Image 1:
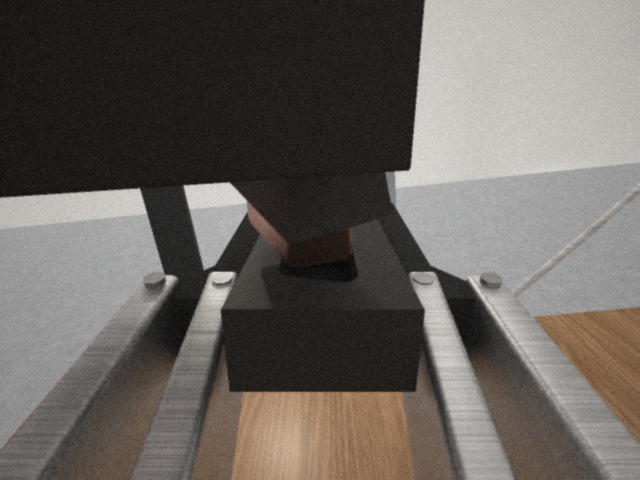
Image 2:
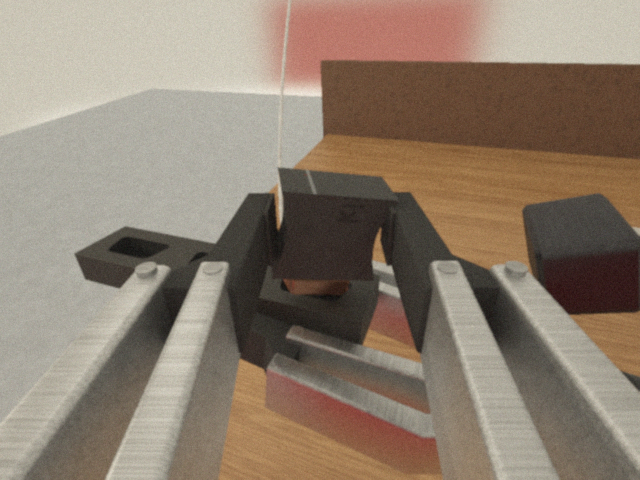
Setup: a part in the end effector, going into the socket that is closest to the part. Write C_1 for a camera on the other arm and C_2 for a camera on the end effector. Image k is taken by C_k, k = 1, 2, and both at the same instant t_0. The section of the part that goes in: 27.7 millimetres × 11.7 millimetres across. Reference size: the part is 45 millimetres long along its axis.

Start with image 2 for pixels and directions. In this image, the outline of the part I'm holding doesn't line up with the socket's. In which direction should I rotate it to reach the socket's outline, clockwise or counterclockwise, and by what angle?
Clockwise, 30°.
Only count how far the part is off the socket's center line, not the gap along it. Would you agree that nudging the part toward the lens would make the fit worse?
Yes
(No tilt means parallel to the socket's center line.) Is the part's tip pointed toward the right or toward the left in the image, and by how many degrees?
Toward the left, 10°
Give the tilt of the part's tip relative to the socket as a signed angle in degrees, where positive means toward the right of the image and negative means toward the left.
-10°
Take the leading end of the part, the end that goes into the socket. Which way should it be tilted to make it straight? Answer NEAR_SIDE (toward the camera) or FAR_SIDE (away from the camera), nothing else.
NEAR_SIDE
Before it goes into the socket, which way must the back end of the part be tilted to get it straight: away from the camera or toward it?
The back end must be tilted 4° away from the camera.
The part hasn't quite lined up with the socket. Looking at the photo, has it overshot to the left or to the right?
It has overshot to the right.
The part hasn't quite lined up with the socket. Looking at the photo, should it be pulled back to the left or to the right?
It should be pulled back to the left.
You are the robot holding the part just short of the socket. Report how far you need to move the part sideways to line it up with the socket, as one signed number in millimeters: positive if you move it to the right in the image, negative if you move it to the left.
-1.1 mm
